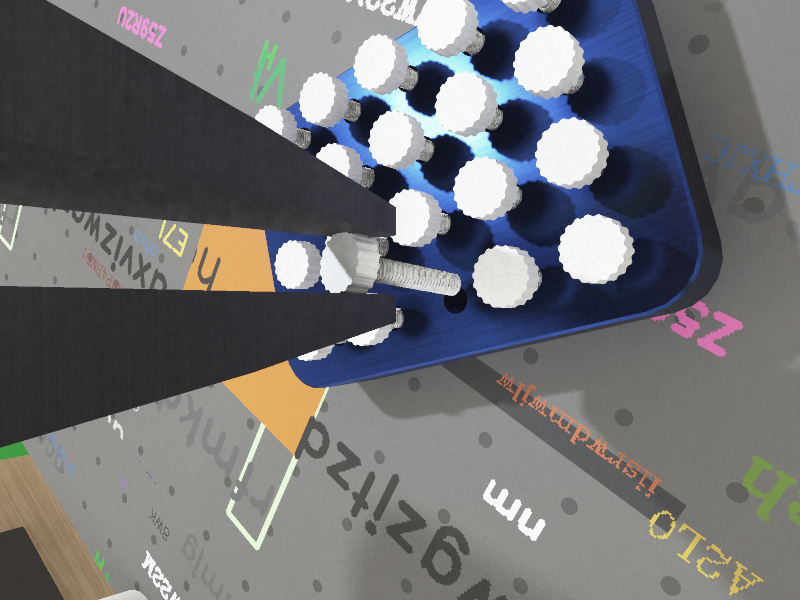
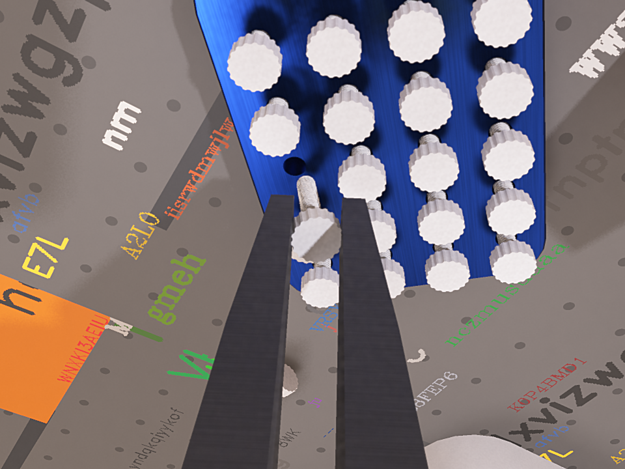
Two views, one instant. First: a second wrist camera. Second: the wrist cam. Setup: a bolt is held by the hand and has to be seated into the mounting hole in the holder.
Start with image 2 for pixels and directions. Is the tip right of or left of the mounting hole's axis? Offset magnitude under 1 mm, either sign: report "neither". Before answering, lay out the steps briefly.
Tip at [305, 183], mounting hole at [294, 166]
Gap along the axis ≈ 3.6 mm
Pushed straight in, it lands at [306, 173]
Its miss has a component of 12.4 px right
Scale that way ≈ 4.63 px/mm
Offset = 12.4 / 4.63 = 2.7 mm
Final answer: right

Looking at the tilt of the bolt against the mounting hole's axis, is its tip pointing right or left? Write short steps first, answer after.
Tip at [305, 183]
20 mm back along its center line: [314, 228]
If it were straight, that would be at [301, 246]
The difference has a component of 11.5 px right
At about 5.27 px/mm, that's 11.5 / 5.27 = 2.2 mm
Its rear end leans asin(2.2 / 20) = 6° that way, so its tip points left
Final answer: left

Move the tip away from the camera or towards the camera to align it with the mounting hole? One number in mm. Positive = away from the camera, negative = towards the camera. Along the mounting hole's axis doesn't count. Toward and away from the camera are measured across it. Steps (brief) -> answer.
Image 2: tip at [305, 183], mounting hole at [294, 166]
Image 1: tip at [453, 284], mounting hole at [455, 299]
Let g be the gap along the axis, d the offset away from image 2's camera, and s the offset to the right in image 2
s ≈ 2.7 mm
In image 2 it looks 3.4 mm out along the axis: 0.58 g + 0.82 d - 0.01 s = 3.4
In image 1 it looks 0.4 mm out along the axis: 0.52 g - 0.85 d - 0.04 s = 0.4
Solving: g = 3.6 mm, d = 1.6 mm
Final answer: -1.6

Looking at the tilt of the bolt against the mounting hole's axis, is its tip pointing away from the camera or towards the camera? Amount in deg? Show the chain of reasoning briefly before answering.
If it were straight, the bolt would be seen about 37° from end-on
It's seen about 25° from end-on
Its rear end leans 37 - 25 = 12° towards the camera, so its tip points away from the camera
Final answer: away, 12°
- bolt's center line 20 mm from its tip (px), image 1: [362, 266]
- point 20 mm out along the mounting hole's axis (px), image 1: [387, 299]
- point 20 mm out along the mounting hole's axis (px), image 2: [289, 226]
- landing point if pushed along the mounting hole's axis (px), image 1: [464, 285]
